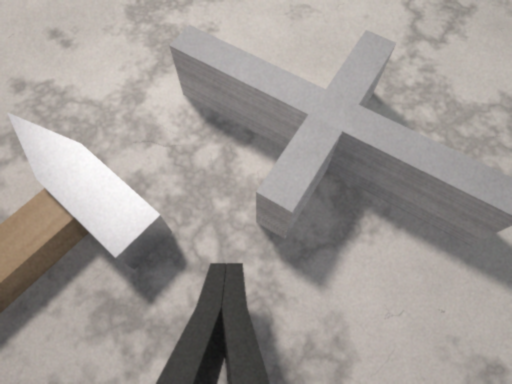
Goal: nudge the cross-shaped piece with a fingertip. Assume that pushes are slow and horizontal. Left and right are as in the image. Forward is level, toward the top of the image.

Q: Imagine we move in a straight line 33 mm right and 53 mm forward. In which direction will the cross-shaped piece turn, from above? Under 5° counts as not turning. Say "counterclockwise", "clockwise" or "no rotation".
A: no rotation

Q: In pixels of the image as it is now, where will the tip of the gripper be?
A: (307, 162)

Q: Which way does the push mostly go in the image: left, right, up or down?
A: up

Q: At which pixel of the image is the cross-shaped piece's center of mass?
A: (326, 132)
